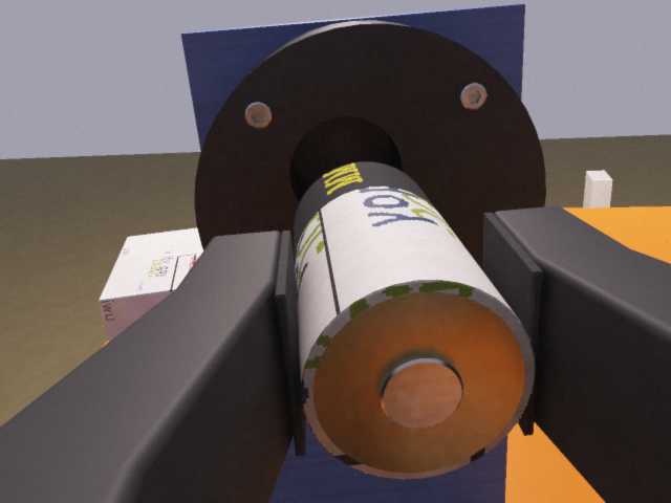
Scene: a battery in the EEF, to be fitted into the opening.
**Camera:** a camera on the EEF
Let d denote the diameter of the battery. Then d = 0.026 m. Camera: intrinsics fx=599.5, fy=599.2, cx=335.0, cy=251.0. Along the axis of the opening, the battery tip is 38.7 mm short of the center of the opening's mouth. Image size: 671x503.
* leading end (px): [363, 229]
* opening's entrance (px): [346, 172]
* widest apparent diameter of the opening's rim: 112 px
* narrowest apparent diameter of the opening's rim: 108 px
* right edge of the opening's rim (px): [401, 160]
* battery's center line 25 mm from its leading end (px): [384, 288]
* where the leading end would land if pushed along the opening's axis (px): [349, 174]
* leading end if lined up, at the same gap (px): [358, 228]
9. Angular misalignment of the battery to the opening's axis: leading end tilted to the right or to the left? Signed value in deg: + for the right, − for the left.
-2.3
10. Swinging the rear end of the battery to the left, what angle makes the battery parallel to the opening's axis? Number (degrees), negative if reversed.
2.3
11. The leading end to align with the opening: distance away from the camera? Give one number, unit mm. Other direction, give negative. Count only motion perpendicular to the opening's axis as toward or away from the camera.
-0.5
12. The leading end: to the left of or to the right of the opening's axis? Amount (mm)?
0.8 mm right
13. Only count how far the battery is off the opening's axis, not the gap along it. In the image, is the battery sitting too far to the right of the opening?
Yes
